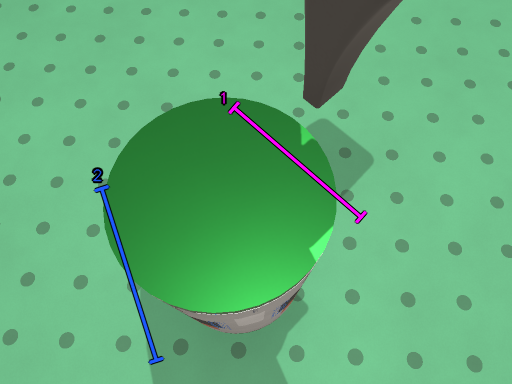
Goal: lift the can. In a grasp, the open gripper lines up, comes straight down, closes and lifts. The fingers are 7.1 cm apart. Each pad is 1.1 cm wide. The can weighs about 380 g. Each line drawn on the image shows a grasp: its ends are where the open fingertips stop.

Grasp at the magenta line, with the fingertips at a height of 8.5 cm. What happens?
It slips out of the fingers as they lift.
